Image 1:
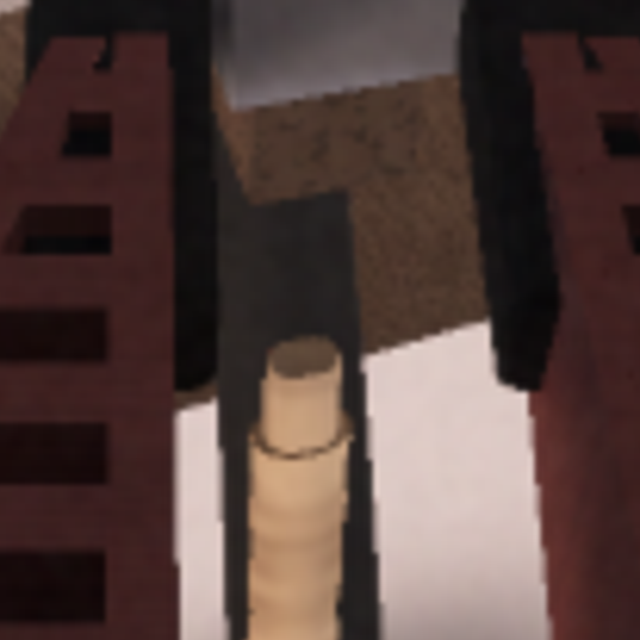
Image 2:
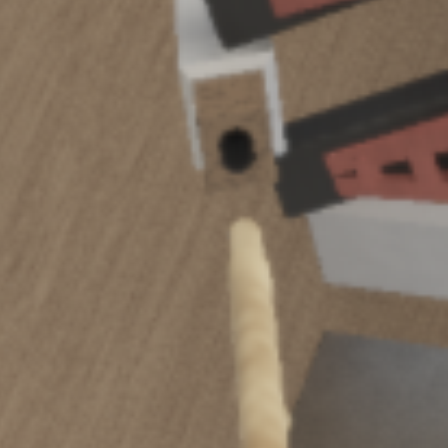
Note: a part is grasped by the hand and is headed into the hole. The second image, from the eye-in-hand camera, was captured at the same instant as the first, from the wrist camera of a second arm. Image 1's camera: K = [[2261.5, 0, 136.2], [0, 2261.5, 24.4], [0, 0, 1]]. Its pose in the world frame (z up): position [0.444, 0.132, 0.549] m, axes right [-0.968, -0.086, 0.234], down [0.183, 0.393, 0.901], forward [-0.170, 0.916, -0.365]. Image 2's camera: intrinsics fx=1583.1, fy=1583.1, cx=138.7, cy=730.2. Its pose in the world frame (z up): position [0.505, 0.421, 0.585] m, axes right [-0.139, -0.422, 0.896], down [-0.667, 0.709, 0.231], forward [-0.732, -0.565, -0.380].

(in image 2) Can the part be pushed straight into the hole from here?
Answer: Yes. It's lined up and straight, so slide it straight in.
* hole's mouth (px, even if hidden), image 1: (312, 146)
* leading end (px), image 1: (303, 357)
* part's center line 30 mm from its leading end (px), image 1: (293, 612)
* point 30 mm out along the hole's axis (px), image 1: (300, 450)
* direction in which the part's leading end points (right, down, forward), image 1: [-0.02, -0.74, -0.67]
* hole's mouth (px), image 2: (236, 150)
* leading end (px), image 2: (245, 239)
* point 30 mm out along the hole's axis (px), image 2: (250, 289)
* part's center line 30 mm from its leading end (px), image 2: (260, 401)
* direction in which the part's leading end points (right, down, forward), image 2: [0.00, -0.74, 0.67]
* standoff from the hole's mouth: 20.0 mm
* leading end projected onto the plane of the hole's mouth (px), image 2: (237, 150)
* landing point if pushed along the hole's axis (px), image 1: (312, 146)
